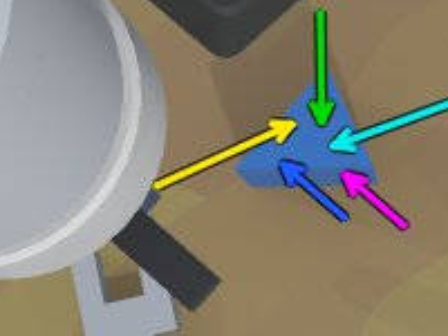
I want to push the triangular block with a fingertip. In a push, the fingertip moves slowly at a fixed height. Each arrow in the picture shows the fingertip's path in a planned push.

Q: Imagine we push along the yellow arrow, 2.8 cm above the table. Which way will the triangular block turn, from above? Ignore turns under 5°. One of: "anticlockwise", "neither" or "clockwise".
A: neither
